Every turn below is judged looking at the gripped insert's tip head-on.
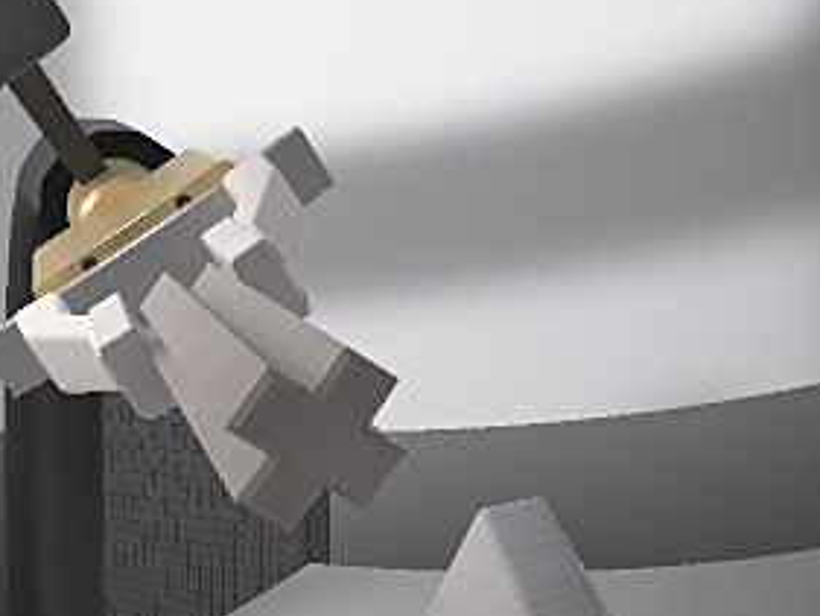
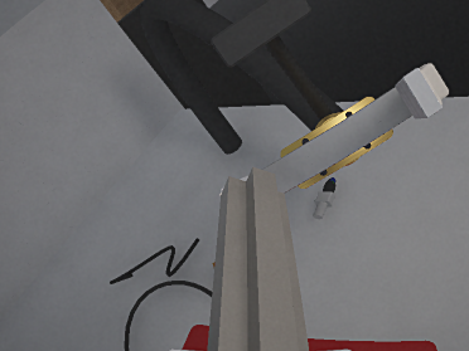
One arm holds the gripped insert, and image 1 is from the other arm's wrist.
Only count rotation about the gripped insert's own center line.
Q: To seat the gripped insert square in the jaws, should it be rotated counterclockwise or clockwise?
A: Clockwise
